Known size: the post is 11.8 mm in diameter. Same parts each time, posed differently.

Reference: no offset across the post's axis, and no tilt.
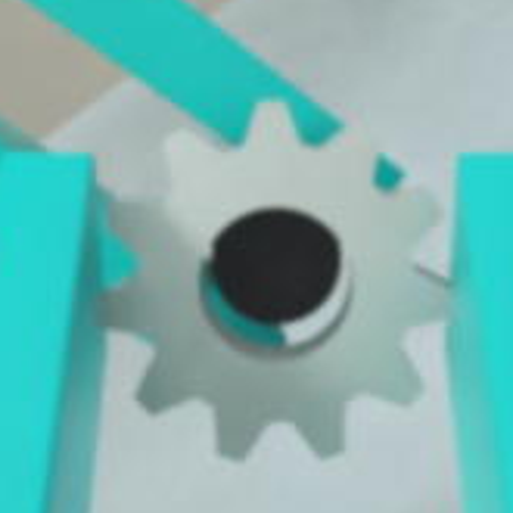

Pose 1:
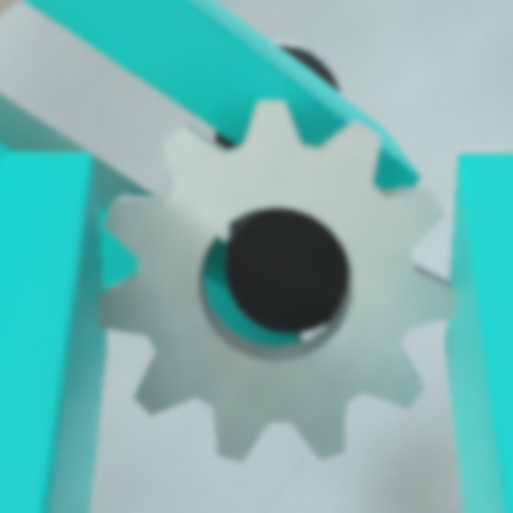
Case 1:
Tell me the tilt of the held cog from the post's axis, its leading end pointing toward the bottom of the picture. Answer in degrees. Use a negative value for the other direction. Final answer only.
+7.3

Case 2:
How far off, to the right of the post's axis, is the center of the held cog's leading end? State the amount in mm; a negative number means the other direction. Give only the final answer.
-1.4
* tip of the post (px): (291, 270)

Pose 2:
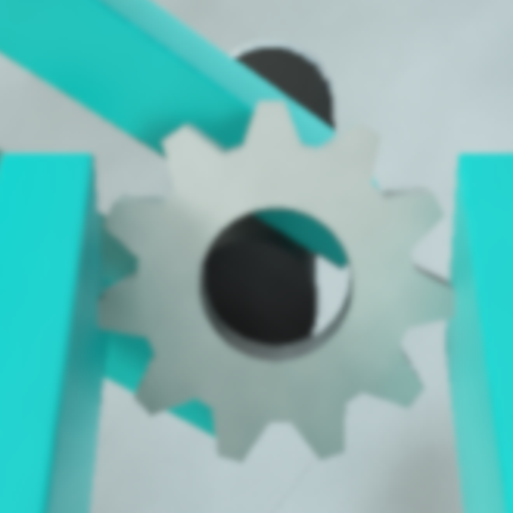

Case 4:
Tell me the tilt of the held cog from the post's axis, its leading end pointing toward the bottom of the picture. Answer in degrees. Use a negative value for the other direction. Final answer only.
+8.4

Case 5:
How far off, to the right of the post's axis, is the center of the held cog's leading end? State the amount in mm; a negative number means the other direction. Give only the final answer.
+2.3
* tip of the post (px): (248, 308)

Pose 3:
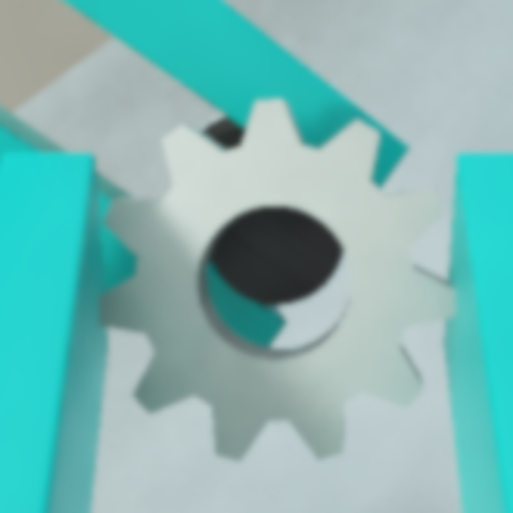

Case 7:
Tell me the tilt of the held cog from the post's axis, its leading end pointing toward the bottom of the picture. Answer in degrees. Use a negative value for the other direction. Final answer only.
+2.4

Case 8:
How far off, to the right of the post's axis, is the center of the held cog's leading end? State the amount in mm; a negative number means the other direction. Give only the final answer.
0.0
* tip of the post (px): (277, 236)

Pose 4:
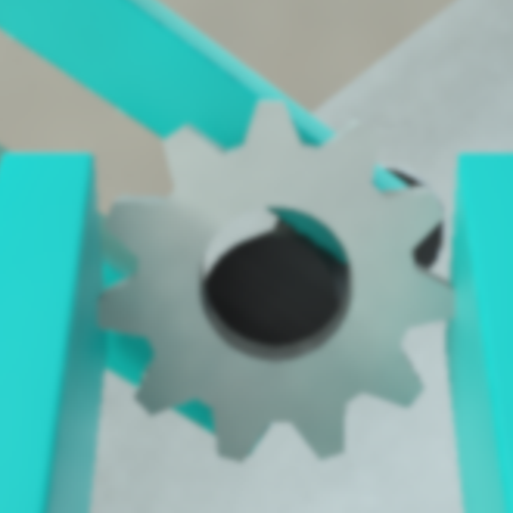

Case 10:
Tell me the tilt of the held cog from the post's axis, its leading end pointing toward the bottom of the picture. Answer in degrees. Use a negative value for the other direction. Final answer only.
-1.1

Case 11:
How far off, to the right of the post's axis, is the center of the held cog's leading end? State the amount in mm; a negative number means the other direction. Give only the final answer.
+0.9
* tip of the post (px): (268, 305)

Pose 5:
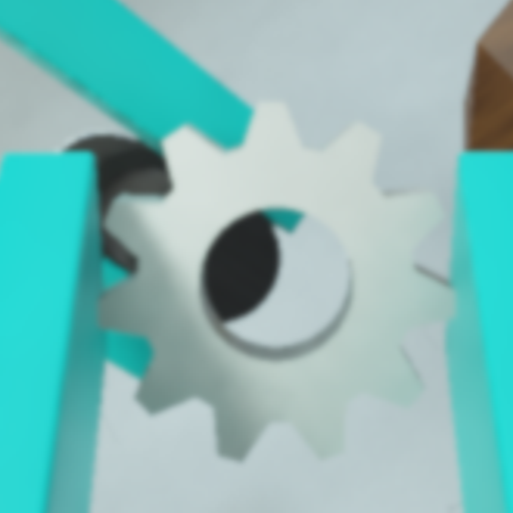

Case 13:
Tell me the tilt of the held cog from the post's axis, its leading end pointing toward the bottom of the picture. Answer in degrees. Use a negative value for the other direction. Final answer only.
-0.2

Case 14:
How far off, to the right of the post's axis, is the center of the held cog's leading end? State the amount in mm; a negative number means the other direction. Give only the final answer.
+2.7
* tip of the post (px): (217, 258)

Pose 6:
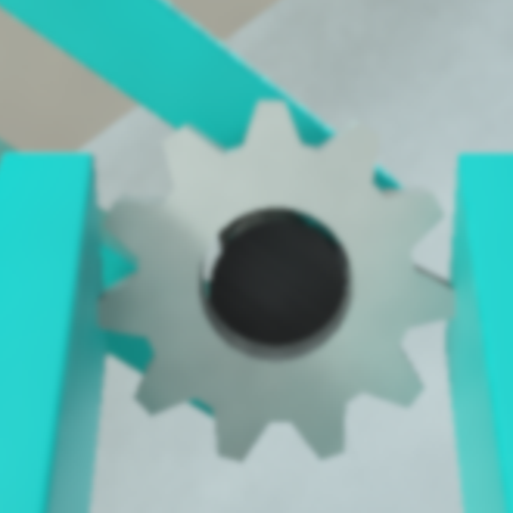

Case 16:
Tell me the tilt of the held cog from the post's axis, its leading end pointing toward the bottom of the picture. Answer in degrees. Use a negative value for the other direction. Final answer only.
+0.1

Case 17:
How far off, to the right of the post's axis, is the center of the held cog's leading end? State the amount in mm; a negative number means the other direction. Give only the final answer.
0.0
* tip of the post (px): (277, 290)

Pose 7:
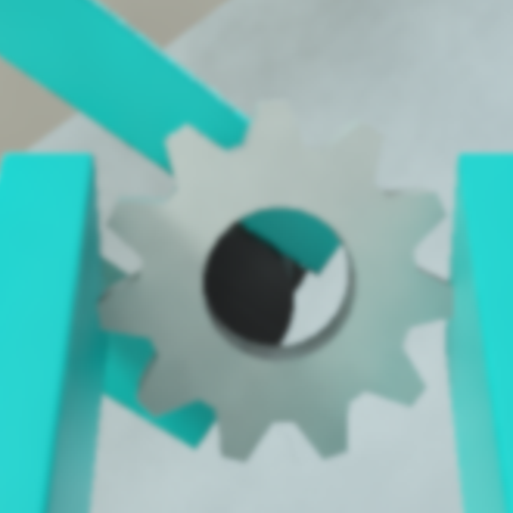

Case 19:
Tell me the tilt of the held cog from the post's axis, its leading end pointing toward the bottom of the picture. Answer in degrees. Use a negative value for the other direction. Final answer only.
0.0

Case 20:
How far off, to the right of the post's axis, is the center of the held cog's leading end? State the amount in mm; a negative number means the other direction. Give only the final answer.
+4.1
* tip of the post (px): (226, 303)
